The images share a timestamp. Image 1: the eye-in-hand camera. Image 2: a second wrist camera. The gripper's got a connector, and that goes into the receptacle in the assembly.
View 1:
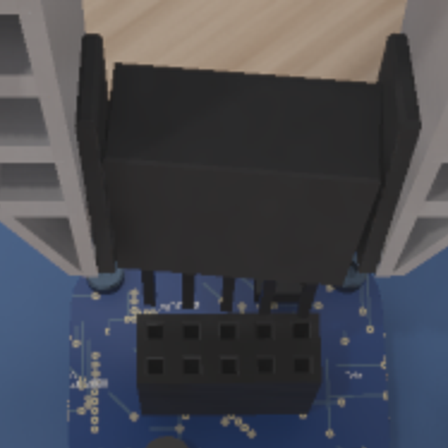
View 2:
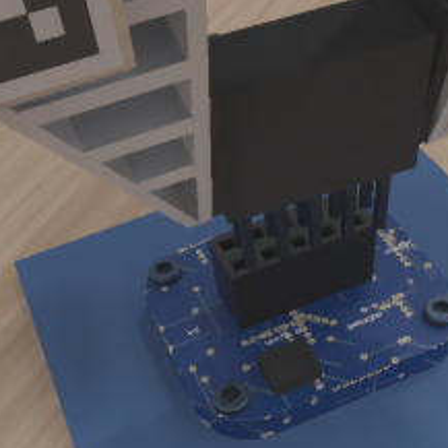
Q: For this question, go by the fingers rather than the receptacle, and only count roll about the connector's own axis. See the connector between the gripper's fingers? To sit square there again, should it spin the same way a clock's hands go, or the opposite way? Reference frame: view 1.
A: It should spin the opposite way to a clock's hands, by 4.6°.
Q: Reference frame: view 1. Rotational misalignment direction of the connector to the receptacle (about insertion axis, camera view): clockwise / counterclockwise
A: clockwise
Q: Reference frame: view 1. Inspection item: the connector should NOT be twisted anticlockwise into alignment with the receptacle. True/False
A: False
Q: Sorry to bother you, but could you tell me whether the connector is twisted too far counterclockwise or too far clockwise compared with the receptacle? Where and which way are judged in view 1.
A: Clockwise
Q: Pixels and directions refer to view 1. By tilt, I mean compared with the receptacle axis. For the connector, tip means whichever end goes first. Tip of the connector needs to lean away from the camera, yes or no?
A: Yes
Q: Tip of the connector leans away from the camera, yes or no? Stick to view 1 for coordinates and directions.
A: No
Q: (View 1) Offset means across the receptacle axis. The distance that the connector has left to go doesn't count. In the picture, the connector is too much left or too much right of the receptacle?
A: Too much left
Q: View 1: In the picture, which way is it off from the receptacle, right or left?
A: left
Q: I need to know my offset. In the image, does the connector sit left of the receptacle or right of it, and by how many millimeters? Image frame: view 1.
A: Left of it, 1 mm
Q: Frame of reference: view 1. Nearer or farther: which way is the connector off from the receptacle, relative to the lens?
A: Farther
